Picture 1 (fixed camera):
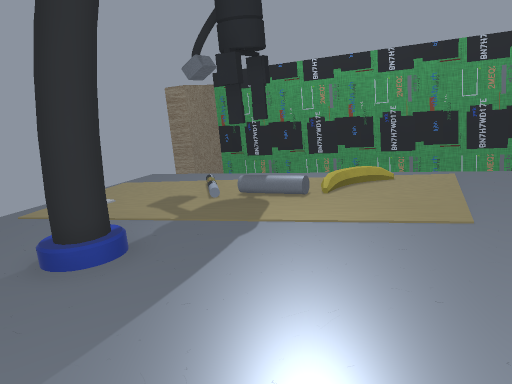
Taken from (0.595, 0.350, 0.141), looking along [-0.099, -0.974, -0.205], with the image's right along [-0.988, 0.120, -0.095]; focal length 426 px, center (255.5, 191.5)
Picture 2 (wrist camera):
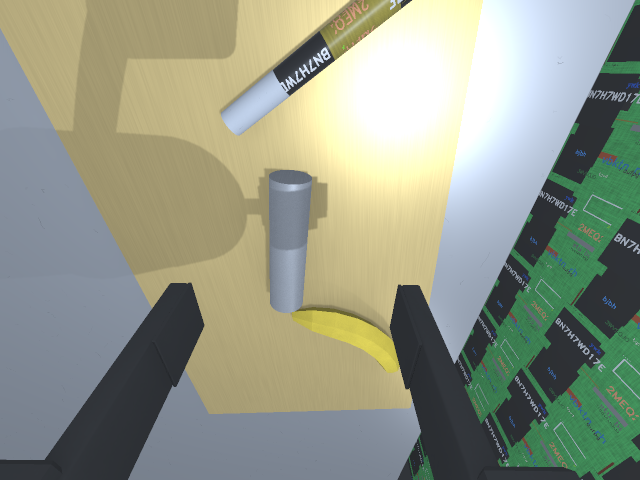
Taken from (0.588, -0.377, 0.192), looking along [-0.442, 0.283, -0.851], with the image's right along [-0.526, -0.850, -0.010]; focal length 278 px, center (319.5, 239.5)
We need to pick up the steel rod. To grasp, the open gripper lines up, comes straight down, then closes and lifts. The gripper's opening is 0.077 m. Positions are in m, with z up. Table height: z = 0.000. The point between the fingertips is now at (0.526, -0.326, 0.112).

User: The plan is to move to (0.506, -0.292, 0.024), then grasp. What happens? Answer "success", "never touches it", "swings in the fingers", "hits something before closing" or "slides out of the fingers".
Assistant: slides out of the fingers

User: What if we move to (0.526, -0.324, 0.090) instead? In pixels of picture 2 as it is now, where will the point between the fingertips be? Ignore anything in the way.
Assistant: (295, 273)

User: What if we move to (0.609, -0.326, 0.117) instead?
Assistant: (106, 110)

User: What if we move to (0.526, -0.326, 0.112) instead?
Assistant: (296, 305)

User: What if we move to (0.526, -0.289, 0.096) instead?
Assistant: (235, 310)

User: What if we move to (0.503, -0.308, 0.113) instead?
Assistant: (291, 353)

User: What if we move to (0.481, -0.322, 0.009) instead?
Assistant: (334, 248)

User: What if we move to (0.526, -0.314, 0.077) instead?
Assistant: (282, 264)
